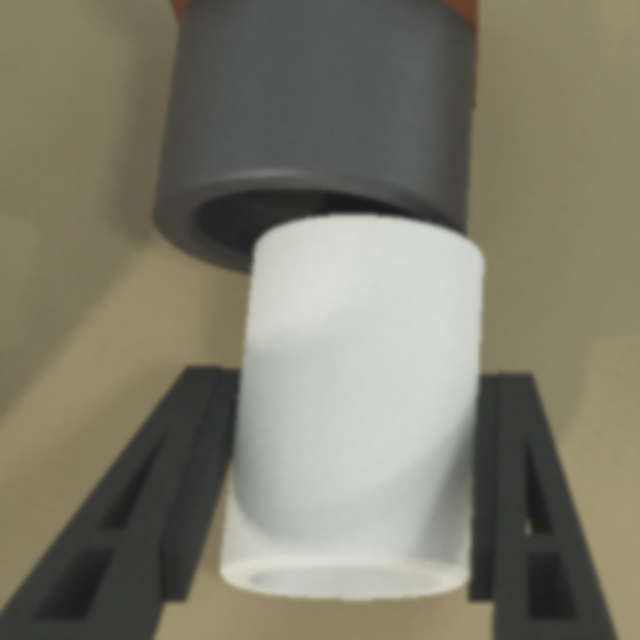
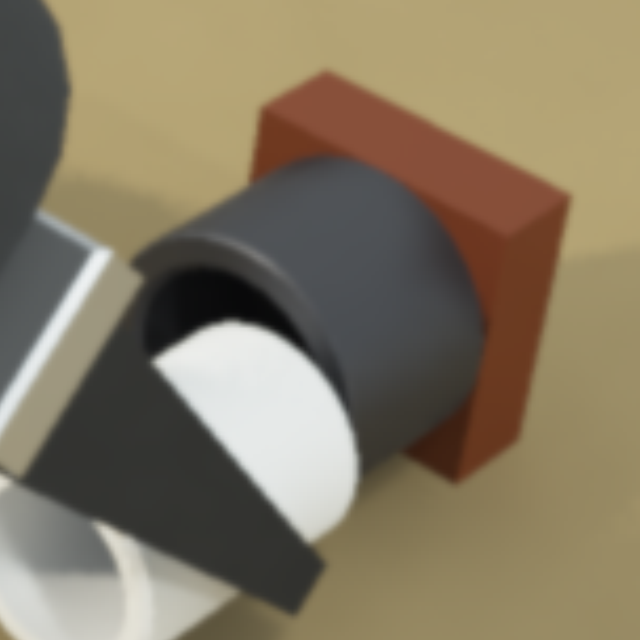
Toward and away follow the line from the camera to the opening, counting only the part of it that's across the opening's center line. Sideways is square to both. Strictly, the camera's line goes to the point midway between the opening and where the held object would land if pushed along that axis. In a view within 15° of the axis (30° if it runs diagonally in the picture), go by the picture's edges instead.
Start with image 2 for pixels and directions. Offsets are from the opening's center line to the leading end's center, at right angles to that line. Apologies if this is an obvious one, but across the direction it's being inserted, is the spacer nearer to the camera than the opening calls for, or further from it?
nearer
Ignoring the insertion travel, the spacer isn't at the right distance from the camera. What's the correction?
Move it farther from the camera.
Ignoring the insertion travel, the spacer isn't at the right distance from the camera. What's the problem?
It's too close to the camera.
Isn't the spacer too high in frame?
No
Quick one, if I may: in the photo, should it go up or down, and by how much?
Up, 5.9 mm
